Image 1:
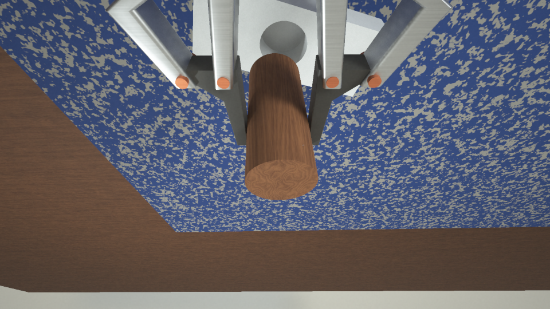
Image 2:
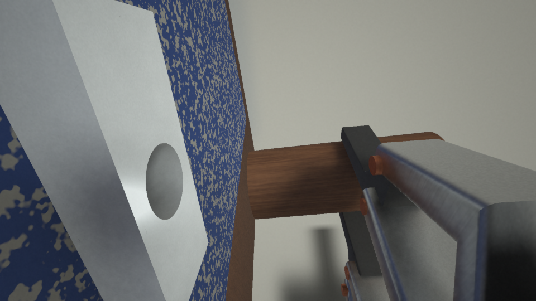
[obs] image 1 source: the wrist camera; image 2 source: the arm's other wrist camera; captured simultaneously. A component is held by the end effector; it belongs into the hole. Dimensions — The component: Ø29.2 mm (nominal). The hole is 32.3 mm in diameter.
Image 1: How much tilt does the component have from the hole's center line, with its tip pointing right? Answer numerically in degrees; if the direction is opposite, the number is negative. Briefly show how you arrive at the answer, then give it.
Tip at (274, 76)
50 mm back along its center line: (278, 139)
If it were straight, that would be at (273, 139)
The difference has a component of 5.0 px right
At about 2.19 px/mm, that's 5.0 / 2.19 = 2.3 mm
Its tail end leans asin(2.3 / 50) = 3° that way, so its tip points left
Final answer: -3
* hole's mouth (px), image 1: (283, 45)
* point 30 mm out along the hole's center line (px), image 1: (284, 70)
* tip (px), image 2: (253, 184)
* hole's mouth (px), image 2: (167, 180)
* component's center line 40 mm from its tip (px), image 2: (348, 175)
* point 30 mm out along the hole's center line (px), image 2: (236, 176)
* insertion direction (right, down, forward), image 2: [-1.00, 0.07, 0.06]
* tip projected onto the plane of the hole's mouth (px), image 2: (172, 189)
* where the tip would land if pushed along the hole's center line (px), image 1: (274, 45)
